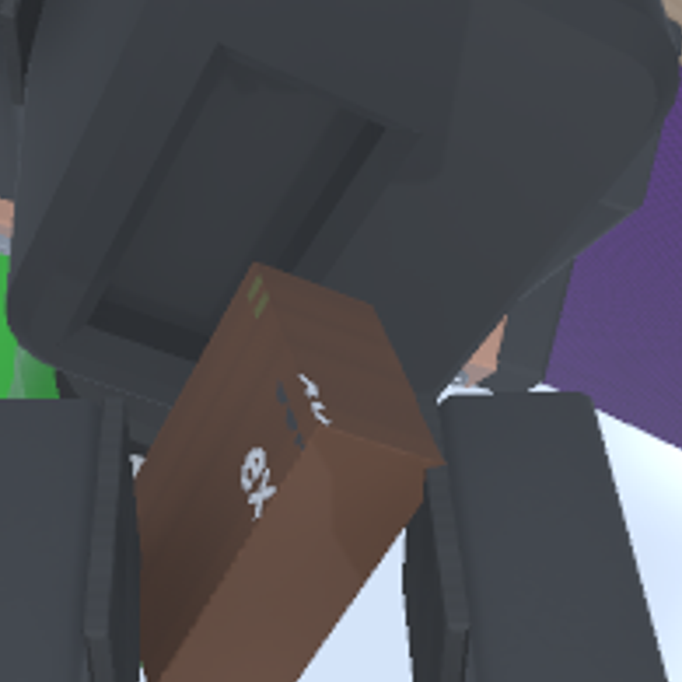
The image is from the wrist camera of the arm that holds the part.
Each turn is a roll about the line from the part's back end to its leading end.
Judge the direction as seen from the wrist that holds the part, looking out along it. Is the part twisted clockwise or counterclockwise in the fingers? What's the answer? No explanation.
clockwise

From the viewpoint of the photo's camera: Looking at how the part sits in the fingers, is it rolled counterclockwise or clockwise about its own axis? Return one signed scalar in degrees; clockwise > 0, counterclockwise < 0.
+29.1

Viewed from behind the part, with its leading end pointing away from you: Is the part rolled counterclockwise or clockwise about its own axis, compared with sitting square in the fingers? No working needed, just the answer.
clockwise

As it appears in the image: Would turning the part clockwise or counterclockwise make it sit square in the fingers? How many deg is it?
counterclockwise, 29.1°
